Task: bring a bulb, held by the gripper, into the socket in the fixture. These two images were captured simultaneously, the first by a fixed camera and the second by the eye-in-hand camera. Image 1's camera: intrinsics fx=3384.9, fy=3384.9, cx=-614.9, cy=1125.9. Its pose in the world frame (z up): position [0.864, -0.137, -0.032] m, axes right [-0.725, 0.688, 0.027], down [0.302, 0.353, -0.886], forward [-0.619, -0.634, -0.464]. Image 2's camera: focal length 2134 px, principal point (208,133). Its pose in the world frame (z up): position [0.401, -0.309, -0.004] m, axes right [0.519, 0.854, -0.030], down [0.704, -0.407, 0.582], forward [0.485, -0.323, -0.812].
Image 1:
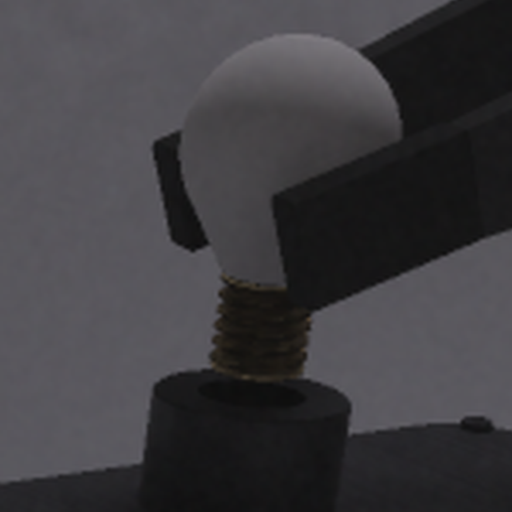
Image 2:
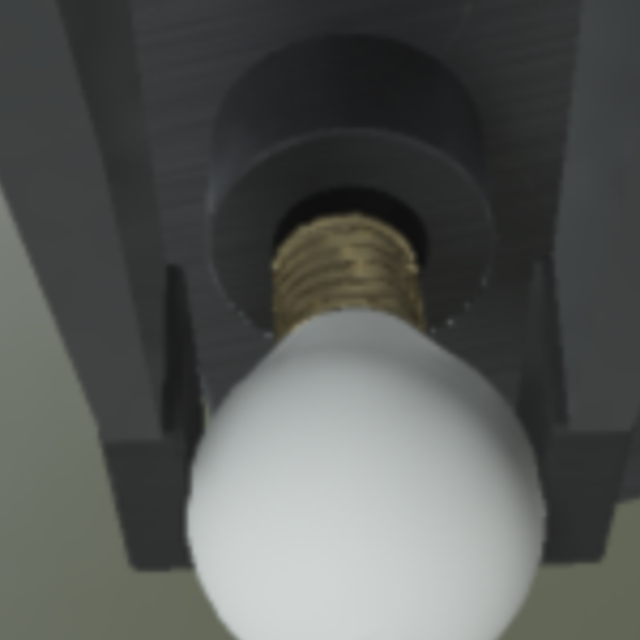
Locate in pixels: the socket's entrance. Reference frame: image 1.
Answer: (252,393)
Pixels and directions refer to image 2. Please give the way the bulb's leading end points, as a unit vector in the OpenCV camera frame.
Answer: [0.00, -0.59, 0.80]
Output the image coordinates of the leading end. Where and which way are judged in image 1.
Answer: (256,368)
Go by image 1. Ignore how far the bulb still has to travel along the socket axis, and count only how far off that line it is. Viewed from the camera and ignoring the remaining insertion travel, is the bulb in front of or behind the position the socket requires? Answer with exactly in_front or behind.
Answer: behind
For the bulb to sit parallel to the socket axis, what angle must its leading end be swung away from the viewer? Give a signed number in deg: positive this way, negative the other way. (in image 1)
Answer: -2
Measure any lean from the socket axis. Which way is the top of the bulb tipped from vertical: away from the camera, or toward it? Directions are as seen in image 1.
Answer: toward
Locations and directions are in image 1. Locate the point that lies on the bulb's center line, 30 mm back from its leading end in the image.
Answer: (293,121)
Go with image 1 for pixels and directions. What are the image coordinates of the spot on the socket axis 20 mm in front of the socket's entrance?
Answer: (276,230)
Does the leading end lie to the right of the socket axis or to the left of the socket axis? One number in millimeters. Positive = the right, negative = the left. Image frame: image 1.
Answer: 0.0
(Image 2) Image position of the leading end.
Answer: (344,267)
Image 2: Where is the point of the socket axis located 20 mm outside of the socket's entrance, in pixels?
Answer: (356,413)
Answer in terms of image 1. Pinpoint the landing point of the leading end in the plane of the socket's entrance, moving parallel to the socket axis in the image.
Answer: (252,392)
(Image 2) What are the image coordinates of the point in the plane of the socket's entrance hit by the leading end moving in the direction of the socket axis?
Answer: (343,244)
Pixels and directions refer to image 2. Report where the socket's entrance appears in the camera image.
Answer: (350,248)
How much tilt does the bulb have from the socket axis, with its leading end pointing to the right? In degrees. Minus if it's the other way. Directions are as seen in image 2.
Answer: -2
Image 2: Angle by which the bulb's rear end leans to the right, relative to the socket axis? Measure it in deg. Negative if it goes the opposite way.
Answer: 2
